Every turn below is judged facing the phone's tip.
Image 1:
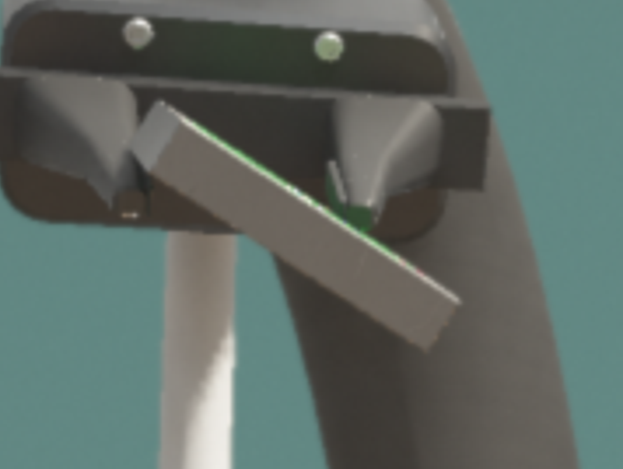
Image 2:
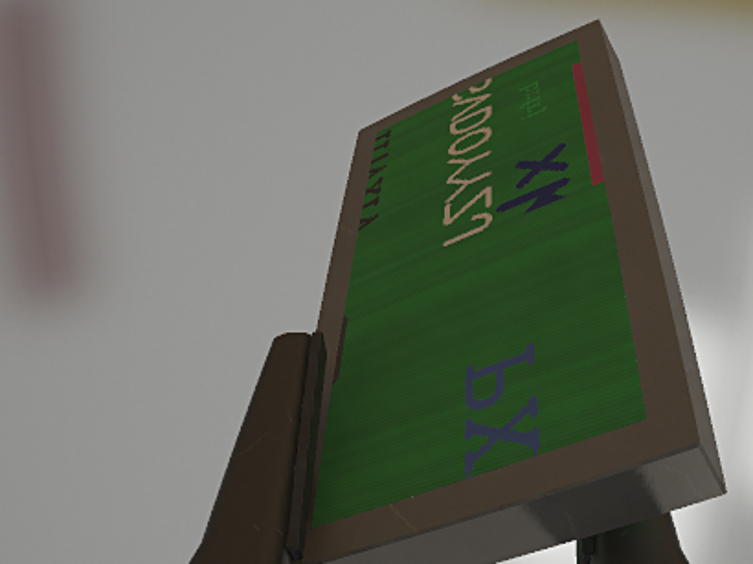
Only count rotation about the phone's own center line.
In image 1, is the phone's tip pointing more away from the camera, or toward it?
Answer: Toward
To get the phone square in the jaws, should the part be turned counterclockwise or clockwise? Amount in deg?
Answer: Counterclockwise, 29.6°
